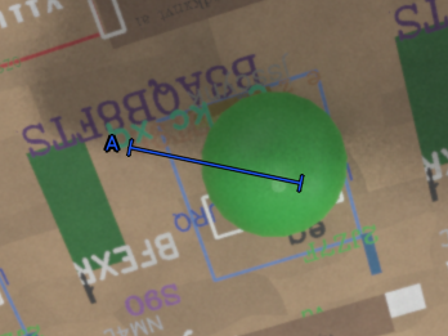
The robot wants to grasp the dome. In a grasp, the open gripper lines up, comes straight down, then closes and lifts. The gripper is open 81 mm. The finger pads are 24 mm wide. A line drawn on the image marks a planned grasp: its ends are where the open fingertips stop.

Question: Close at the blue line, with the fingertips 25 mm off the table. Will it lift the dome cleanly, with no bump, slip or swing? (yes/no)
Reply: no
